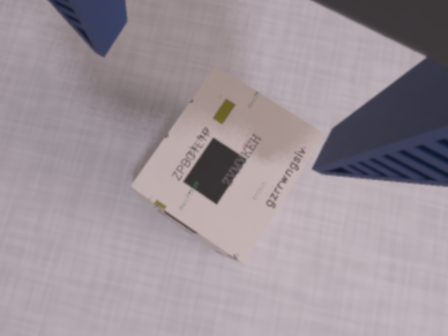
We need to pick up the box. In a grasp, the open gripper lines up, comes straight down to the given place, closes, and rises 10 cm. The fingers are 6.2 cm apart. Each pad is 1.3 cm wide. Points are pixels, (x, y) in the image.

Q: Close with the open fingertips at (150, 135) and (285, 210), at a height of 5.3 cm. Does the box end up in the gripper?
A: Yes.
